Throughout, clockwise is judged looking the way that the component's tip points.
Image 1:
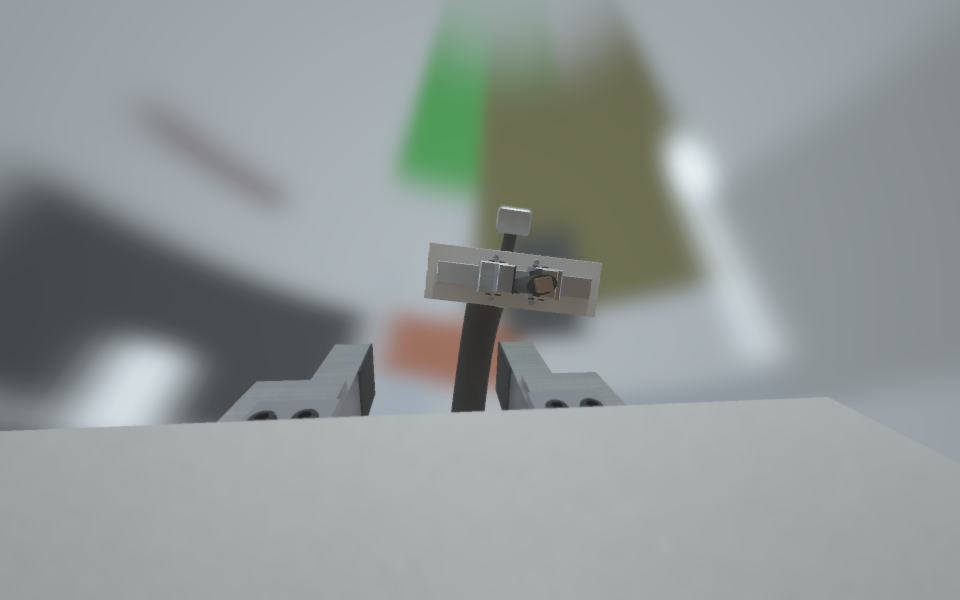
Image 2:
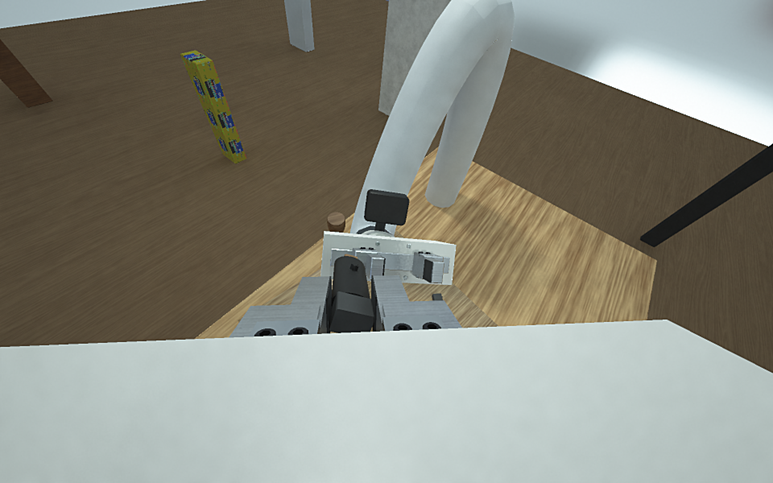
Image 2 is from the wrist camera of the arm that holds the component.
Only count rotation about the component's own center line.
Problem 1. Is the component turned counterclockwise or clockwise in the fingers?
clockwise
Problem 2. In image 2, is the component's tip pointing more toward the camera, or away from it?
away
